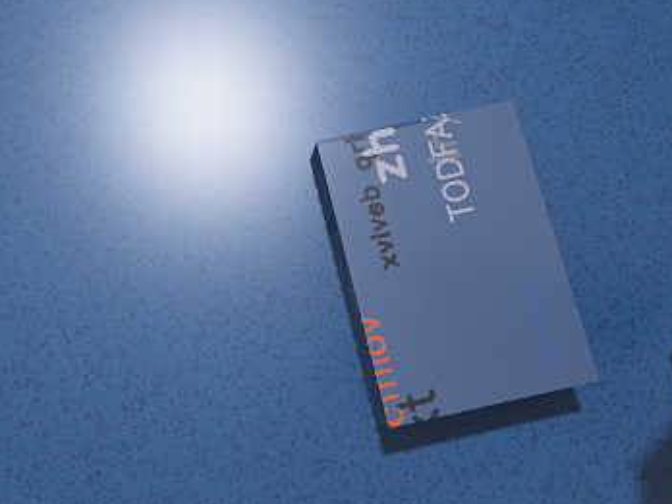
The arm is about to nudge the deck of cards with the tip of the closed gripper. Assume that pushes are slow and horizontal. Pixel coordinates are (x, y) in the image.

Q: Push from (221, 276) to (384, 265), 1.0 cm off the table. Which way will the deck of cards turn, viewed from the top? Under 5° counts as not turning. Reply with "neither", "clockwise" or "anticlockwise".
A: neither
